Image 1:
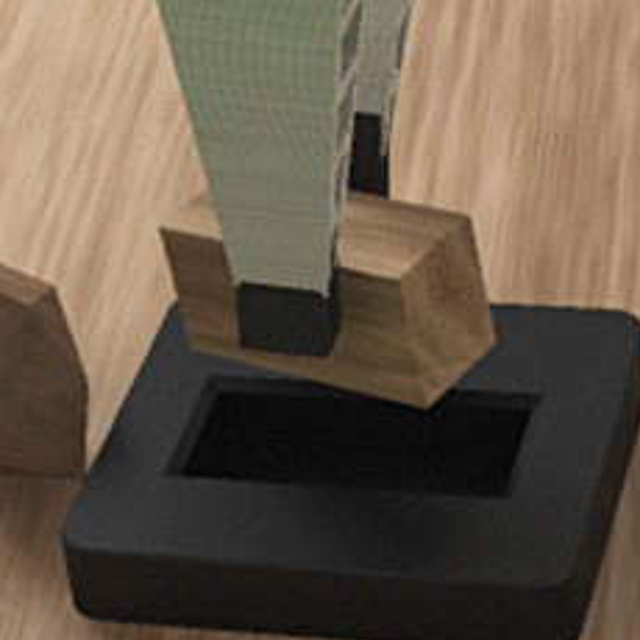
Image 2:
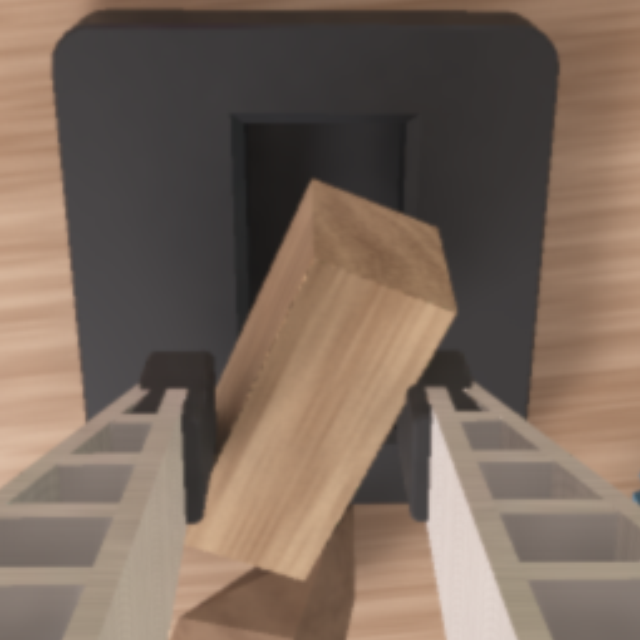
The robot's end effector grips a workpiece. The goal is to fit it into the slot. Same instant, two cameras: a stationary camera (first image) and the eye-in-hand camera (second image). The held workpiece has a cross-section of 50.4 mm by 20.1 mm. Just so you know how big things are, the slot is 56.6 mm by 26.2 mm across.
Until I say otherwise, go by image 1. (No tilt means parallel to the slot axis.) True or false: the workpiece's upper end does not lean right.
true

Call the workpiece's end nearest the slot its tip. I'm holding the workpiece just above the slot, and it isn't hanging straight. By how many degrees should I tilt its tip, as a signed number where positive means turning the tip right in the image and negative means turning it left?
-6°

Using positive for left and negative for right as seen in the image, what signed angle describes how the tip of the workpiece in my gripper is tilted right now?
-6°

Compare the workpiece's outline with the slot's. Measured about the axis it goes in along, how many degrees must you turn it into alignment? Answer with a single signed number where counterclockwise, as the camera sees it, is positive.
+23 degrees

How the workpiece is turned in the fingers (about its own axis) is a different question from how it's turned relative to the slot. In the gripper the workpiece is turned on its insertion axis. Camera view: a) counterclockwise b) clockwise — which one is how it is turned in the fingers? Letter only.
b

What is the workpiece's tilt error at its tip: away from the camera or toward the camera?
The tip is off by 2° toward the camera.

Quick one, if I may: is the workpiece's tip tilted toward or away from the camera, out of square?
Toward

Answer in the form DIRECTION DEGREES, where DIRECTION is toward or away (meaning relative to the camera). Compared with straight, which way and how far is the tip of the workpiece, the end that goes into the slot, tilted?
toward 2

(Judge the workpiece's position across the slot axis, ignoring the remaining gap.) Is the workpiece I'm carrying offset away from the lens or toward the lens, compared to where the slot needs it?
It's offset away from the lens.

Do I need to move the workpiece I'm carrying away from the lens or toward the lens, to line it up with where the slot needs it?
I need to move it toward the lens.

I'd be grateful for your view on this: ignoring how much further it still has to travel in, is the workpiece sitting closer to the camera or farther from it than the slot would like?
farther
